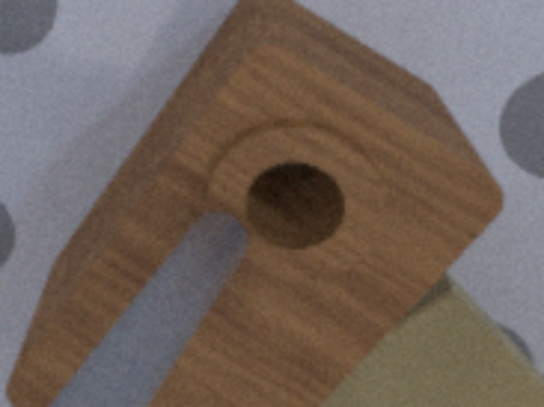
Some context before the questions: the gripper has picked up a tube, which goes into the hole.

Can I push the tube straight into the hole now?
No. Tilt the tube's rear end 16 deg right, pivoting on its tip. Move the tube 11.7 mm right and 4.7 mm to the near side. Then push it straight in.
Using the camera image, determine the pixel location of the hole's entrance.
(294, 206)
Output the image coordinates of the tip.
(220, 237)
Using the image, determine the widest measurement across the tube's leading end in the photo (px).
58
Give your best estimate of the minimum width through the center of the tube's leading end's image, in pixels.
47
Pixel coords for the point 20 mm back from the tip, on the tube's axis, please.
(178, 296)
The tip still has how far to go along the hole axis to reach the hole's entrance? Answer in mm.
1.6 mm
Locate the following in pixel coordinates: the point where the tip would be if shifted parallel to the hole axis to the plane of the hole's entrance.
(220, 232)
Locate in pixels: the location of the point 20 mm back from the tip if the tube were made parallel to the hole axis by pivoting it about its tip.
(218, 304)
